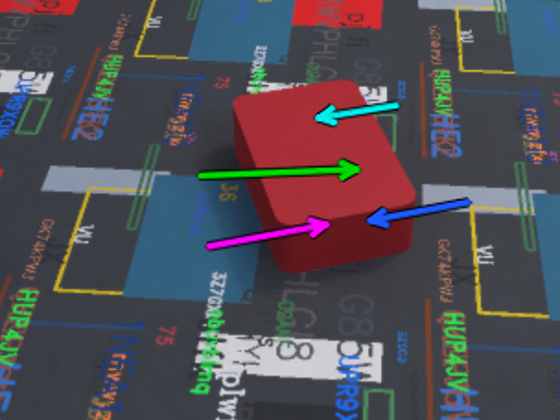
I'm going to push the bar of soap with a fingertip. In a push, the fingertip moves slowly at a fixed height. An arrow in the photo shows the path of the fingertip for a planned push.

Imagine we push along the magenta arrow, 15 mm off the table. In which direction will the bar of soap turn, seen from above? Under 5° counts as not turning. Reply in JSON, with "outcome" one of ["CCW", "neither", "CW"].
{"outcome": "CCW"}
